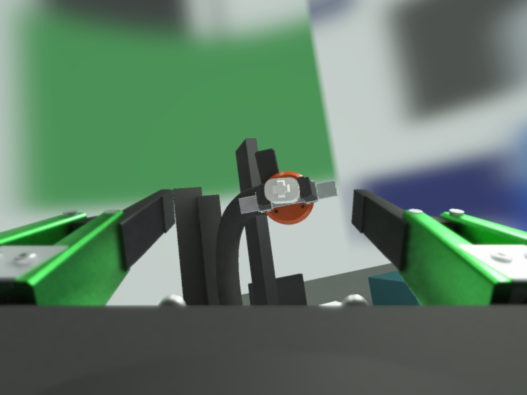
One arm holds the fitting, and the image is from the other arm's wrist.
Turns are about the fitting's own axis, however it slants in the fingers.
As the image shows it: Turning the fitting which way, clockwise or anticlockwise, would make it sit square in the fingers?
Anticlockwise
